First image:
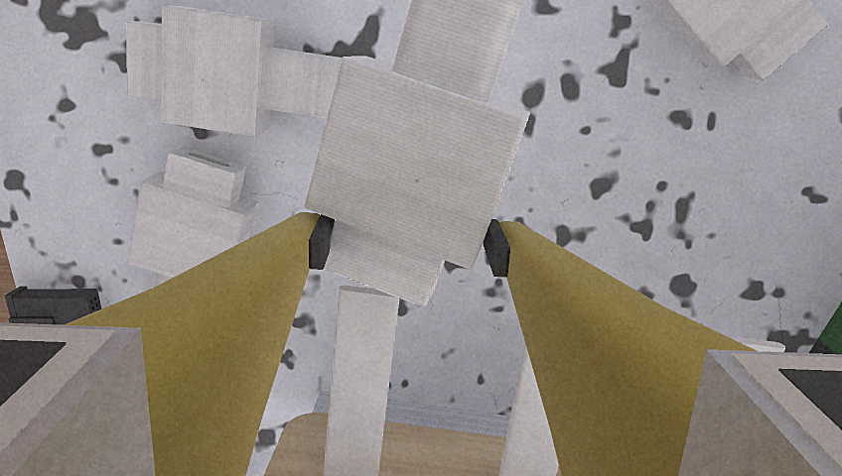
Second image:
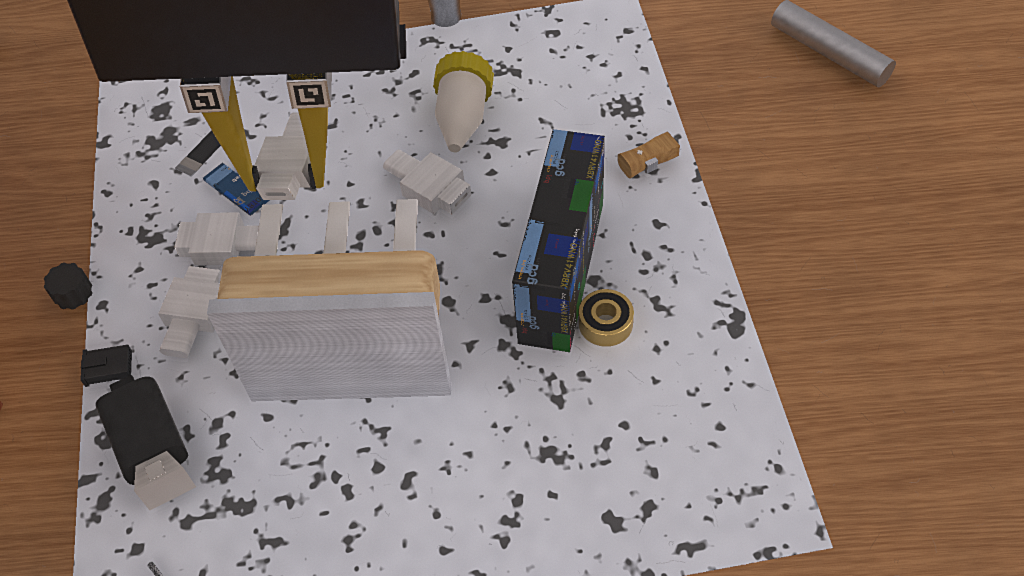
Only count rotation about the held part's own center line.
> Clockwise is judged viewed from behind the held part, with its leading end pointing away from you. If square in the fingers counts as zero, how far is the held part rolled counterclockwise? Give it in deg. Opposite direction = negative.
-13.4

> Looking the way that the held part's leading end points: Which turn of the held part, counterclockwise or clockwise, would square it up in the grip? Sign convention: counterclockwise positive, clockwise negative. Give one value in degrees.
13.4

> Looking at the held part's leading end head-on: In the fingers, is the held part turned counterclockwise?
Yes
